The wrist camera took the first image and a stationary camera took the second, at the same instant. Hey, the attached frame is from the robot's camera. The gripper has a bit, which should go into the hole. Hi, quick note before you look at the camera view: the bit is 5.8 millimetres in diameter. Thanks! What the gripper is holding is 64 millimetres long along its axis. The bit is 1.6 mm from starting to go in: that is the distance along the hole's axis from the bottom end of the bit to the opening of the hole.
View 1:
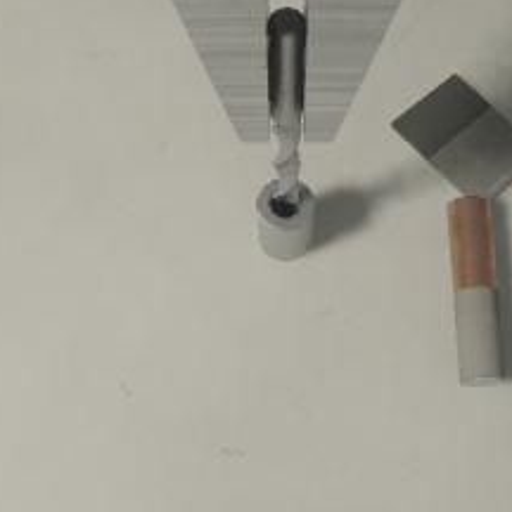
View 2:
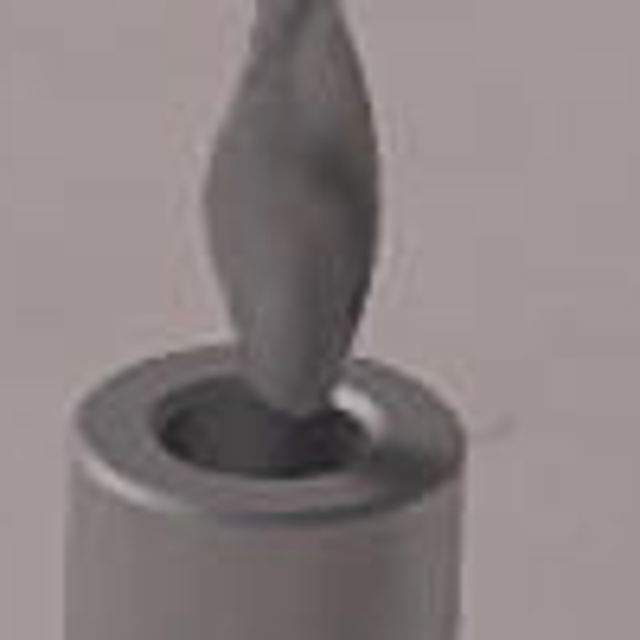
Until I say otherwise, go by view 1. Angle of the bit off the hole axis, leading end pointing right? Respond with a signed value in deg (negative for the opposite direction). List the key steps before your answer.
Leading end at [285, 197]
50 mm back along its center line: [286, 69]
If it were straight, that would be at [286, 69]
The difference has a component of 0.3 px right
At about 6.04 px/mm, that's 0.3 / 6.04 = 0.0 mm
Its upper end leans asin(0.0 / 50) = 0° that way
Final answer: 0

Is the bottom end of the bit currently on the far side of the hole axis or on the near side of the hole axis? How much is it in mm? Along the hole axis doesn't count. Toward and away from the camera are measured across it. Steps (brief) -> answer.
View 1: leading end at [285, 197], hole at [285, 202]
View 2: leading end at [286, 376], hole at [267, 425]
Let g be the gap along the axis, d the offset away from view 1's camera, and s the offset to the right in view 1
s ≈ 0.0 mm
In view 1 it looks 1.3 mm out along the axis: 0.42 g + 0.91 d = 1.3
In view 2 it looks 1.6 mm out along the axis: 0.9 g + 0.2 d - 0.39 s = 1.6
Solving: g = 1.6 mm, d = 0.7 mm
Final answer: Far side, 0.7 mm
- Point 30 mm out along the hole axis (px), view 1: [286, 135]
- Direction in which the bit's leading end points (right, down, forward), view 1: [0.00, 0.32, 0.95]
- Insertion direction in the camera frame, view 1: [0.00, 0.32, 0.95]
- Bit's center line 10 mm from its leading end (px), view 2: [295, 87]
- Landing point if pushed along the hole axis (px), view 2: [285, 421]
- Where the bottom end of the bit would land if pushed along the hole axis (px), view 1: [285, 200]
